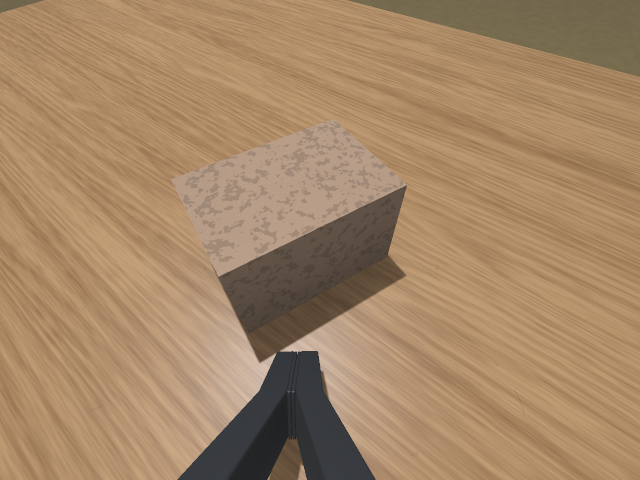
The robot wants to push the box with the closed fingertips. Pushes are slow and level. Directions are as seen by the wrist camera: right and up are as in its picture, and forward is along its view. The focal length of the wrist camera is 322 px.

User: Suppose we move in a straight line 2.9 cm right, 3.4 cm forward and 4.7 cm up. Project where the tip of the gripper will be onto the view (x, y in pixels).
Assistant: (363, 245)

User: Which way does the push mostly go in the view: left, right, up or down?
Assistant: up

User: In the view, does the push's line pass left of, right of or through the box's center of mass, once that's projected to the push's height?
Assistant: Right of it

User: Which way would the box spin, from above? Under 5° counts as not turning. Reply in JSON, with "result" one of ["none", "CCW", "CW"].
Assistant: {"result": "CCW"}

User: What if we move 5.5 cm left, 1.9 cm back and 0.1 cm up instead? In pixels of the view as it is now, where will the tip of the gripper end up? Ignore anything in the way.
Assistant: (119, 393)

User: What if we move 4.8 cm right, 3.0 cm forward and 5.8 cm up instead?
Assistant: (405, 220)
